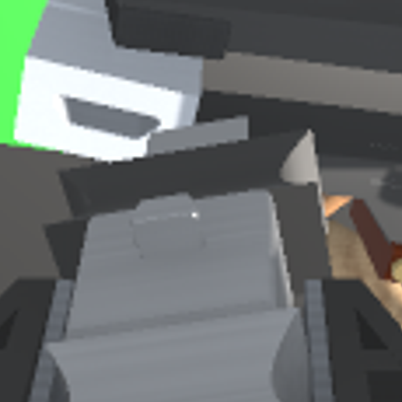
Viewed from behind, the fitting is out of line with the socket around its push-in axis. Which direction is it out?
Counterclockwise
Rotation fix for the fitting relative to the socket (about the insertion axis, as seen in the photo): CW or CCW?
CW
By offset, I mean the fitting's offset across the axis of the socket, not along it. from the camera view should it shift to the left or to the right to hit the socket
to the left
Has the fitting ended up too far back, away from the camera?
No
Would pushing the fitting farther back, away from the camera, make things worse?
No
